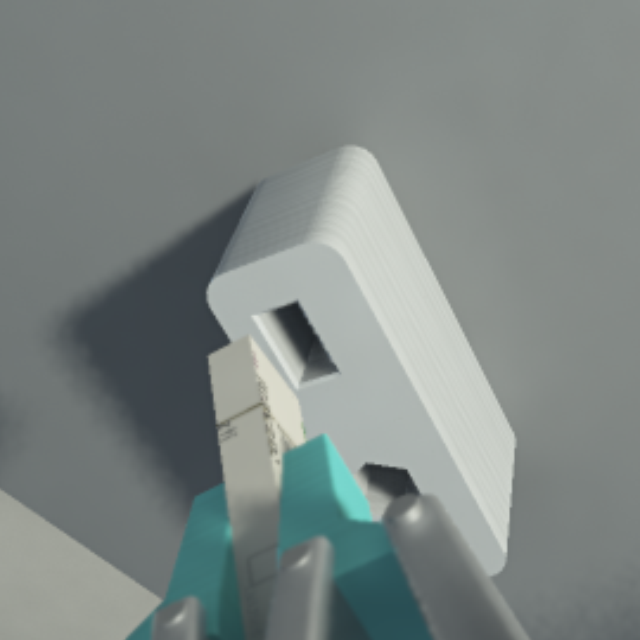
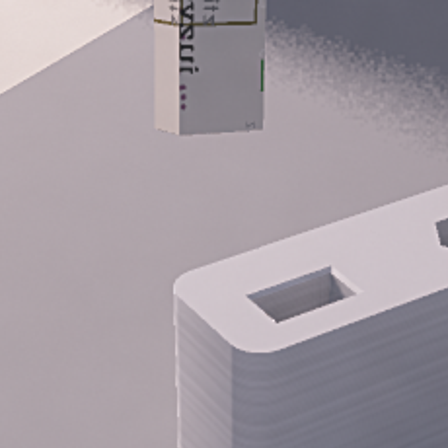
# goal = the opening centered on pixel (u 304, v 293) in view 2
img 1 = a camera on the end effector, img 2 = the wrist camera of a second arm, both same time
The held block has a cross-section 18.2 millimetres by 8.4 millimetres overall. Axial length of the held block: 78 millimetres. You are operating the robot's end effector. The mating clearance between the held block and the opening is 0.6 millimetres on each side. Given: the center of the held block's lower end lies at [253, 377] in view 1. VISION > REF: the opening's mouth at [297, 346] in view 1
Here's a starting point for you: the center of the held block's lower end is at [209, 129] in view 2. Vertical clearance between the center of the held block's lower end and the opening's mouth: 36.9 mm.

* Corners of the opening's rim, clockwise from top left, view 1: [256, 317], [295, 304], [336, 374], [298, 386]
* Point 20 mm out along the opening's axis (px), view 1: [277, 402]
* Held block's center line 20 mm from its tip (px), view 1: [267, 452]
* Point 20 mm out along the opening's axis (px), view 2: [307, 205]
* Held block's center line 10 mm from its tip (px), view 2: [209, 73]
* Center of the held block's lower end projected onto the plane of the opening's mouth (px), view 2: [211, 299]
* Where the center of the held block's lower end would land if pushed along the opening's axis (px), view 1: [294, 271]

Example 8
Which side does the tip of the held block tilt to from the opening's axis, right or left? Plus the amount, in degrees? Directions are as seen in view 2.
1° left

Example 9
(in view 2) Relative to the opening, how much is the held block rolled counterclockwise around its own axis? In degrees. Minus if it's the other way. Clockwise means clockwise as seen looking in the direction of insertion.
0

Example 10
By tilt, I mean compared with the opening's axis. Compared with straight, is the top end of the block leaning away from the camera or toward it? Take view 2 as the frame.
Away

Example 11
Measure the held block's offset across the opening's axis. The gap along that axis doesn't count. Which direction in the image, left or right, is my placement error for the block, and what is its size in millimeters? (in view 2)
Left, 18.5 mm

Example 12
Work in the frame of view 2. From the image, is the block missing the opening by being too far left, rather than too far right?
Yes

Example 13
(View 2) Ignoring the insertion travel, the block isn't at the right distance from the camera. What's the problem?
It's too close to the camera.

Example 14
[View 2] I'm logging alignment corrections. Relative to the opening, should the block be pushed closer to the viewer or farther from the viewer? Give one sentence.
It should be pushed farther from the viewer.

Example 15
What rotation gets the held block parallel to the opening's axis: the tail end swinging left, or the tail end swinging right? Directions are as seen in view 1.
Left

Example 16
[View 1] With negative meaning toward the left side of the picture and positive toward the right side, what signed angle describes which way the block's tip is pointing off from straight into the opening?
-19°
